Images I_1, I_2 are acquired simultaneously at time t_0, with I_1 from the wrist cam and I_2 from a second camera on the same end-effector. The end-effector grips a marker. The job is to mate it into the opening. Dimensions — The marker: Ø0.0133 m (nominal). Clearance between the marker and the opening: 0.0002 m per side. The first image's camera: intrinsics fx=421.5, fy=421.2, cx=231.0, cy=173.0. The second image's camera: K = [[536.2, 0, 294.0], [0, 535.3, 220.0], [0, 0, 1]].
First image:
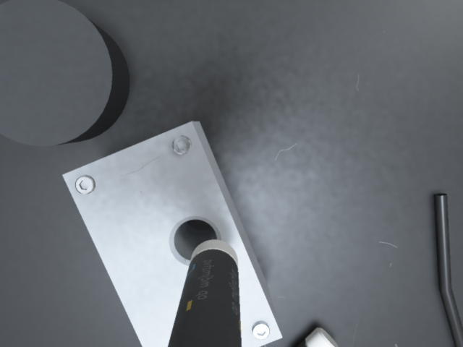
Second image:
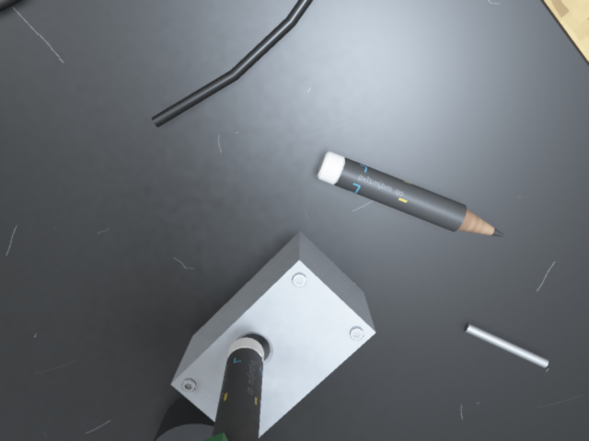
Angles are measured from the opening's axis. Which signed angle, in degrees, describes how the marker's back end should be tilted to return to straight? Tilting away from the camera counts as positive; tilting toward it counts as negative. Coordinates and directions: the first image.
-2°
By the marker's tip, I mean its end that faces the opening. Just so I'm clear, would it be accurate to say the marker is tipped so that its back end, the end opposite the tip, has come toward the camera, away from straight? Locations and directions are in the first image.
No
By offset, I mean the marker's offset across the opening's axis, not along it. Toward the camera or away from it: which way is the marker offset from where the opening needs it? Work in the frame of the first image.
Away
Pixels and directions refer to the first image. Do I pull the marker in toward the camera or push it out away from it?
Pull it in toward the camera, 1 mm.
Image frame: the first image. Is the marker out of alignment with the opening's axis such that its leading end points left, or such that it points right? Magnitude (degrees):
Right, 1°
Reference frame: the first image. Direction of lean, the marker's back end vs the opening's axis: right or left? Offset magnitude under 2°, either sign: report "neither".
neither
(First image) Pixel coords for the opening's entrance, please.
[195, 241]
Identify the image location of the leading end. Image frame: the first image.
[214, 261]
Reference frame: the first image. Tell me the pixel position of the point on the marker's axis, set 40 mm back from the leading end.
[206, 337]
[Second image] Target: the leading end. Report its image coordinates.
[246, 352]
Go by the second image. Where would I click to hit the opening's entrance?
[253, 350]
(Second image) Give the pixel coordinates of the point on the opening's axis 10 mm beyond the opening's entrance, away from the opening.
[250, 362]
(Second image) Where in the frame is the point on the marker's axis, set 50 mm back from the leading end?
[235, 435]
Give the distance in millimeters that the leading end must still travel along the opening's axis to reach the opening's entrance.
14 mm
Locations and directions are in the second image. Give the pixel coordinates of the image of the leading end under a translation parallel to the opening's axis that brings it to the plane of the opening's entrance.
[250, 336]
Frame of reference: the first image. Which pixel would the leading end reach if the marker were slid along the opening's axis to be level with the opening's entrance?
[215, 246]
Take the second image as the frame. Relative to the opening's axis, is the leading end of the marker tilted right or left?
Left
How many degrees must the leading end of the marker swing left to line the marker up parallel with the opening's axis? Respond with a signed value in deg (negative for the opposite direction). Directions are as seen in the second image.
-2
